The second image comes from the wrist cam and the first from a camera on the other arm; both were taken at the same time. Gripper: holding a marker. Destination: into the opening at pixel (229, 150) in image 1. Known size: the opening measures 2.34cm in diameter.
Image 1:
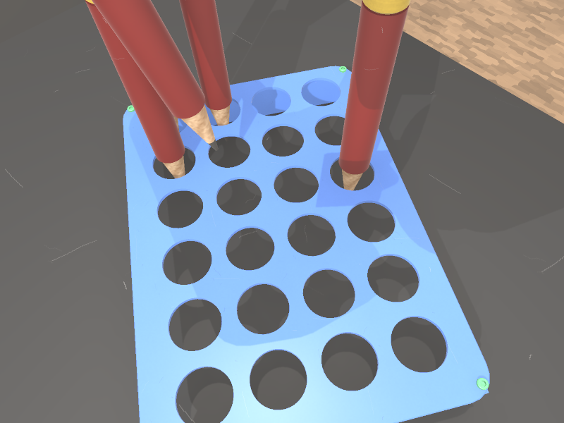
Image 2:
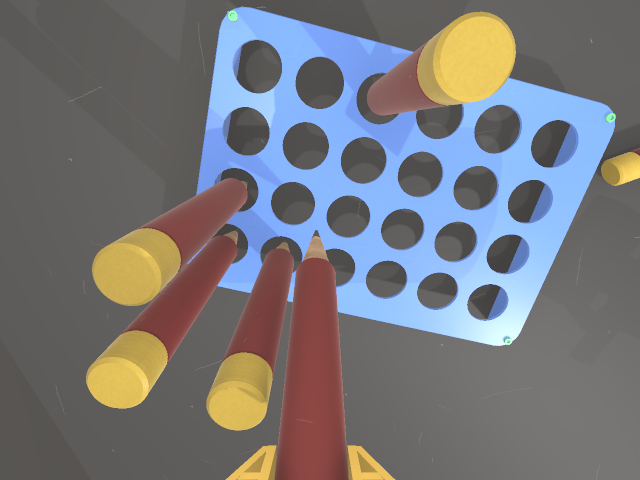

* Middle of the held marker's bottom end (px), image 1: (216, 149)
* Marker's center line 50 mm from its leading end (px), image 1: (172, 79)
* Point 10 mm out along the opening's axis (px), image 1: (226, 138)
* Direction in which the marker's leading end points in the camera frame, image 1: [0.21, 0.41, 0.88]
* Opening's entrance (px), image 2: (292, 204)
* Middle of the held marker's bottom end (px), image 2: (316, 231)
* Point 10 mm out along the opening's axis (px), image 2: (291, 208)
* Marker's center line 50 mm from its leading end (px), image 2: (315, 298)
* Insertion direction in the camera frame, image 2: [0.00, -0.29, 0.96]
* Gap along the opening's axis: 20 mm
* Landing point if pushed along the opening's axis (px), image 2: (316, 220)
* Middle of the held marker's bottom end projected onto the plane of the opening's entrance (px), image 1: (222, 173)
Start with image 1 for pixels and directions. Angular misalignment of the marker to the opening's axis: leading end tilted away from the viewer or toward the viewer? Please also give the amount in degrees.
Away, 3°
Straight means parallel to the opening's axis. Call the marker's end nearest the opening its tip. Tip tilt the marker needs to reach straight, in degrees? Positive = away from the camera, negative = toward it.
-3°
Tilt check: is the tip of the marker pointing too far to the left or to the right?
right
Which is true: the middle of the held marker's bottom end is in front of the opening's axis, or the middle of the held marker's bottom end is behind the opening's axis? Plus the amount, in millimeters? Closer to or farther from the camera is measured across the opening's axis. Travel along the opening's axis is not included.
In front, 14 mm
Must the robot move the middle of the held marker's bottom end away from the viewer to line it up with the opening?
Yes
